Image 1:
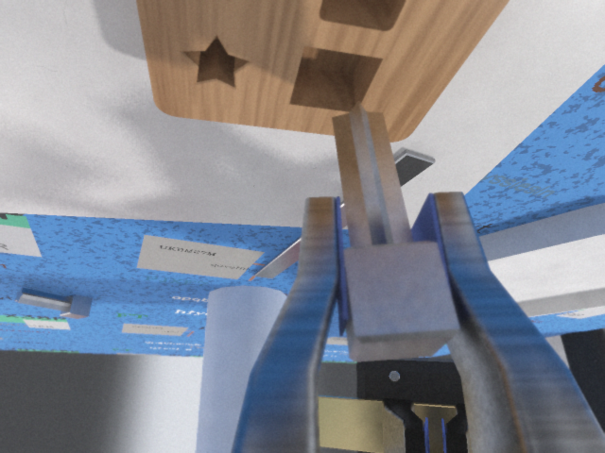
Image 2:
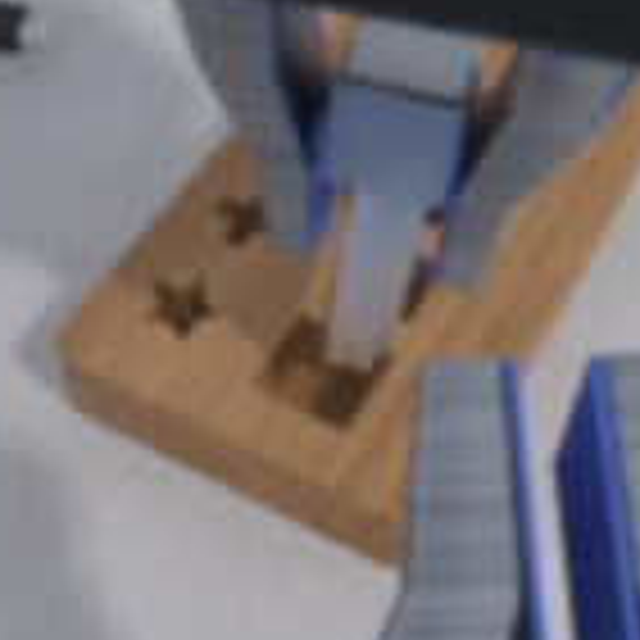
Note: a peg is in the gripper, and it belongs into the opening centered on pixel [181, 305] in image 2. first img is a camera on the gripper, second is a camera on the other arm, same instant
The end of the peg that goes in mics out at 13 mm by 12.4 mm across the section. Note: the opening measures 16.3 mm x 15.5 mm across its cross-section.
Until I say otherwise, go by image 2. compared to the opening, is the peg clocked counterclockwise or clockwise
counterclockwise
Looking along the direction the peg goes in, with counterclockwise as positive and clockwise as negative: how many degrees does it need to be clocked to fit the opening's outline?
-15°
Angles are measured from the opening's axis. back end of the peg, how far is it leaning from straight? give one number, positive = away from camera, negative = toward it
+4°
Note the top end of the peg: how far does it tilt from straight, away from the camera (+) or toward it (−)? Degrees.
4°
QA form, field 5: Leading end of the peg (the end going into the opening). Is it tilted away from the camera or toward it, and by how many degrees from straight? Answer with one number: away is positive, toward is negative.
-4°
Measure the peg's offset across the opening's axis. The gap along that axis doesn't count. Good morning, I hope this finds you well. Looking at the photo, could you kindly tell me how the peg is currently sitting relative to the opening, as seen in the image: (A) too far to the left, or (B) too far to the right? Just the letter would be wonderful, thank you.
B
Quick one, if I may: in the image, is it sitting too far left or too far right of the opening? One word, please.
right
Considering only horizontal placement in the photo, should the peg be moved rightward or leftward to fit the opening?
It should be moved leftward.
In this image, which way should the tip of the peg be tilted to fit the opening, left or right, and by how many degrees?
Right, 4 degrees
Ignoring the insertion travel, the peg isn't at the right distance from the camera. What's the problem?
It's too close to the camera.
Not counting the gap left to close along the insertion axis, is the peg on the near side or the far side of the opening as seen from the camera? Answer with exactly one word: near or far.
near
